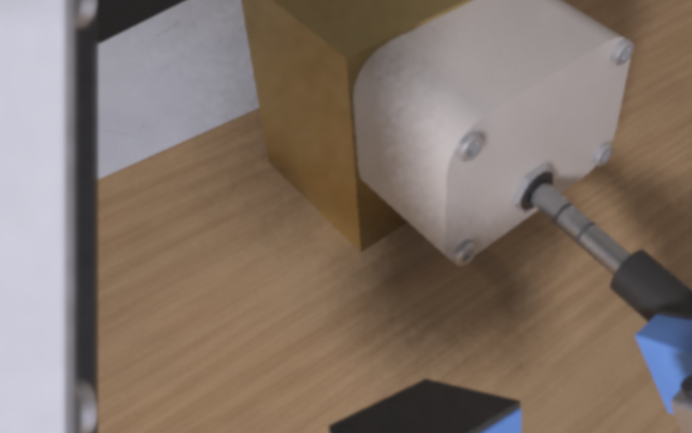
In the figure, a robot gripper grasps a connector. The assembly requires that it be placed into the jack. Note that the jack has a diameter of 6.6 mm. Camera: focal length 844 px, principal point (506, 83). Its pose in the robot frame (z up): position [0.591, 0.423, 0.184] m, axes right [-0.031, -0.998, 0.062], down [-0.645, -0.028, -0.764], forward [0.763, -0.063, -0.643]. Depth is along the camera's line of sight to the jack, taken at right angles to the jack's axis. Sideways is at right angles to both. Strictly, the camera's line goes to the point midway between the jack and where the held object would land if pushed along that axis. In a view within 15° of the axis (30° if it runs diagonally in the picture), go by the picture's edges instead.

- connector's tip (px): (537, 191)
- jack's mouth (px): (537, 190)
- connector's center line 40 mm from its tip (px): (661, 299)
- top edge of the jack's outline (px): (545, 180)
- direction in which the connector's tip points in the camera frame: [-0.66, -0.52, 0.55]

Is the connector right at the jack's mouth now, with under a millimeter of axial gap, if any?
yes
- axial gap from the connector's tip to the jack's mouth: 0 mm
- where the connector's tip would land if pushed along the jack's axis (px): (536, 191)
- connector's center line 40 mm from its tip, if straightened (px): (668, 293)

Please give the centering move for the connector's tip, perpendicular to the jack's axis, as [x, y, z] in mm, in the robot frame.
[0.0, 0.0, 0.0]

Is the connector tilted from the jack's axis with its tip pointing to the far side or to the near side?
far side

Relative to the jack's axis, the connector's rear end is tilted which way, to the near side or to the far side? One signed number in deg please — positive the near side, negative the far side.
1.9

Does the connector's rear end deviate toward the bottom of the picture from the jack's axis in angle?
yes

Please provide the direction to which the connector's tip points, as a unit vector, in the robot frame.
[0.77, 0.63, 0.00]
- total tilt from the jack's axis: 3.3 deg
